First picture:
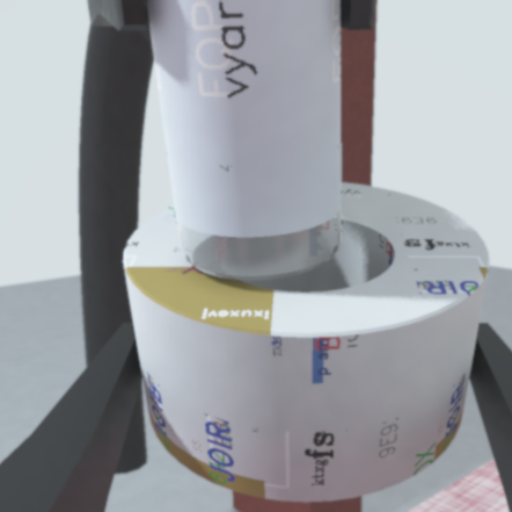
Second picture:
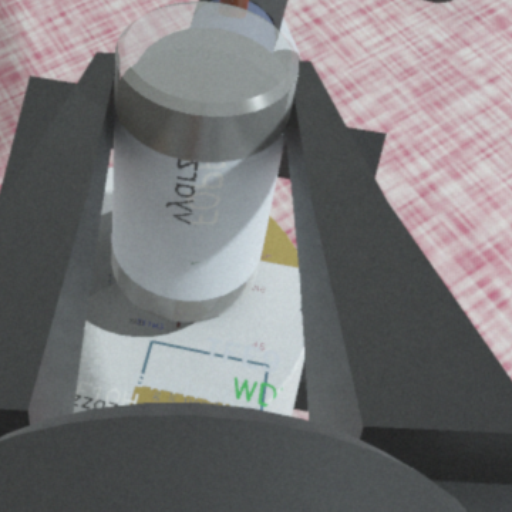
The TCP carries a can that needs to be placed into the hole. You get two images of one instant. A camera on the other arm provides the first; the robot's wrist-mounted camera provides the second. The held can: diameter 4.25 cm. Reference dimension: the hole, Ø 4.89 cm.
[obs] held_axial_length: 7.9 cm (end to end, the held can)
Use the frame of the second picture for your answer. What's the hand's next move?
Tilt the can's rear end 3 degrees away from the viewer, pivoting on its leading end. Shift the can 12.0 mm to the left. Then slide it straight in.
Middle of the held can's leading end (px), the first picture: (261, 250)
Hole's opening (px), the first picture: (305, 249)
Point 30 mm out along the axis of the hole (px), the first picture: (305, 138)
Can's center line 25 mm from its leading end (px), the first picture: (255, 155)
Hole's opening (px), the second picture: (143, 266)
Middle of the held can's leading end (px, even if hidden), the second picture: (184, 263)
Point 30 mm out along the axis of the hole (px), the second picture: (144, 192)
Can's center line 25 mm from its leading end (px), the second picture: (190, 205)
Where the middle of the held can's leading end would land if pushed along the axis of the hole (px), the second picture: (184, 266)
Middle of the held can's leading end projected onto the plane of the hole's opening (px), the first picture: (261, 254)
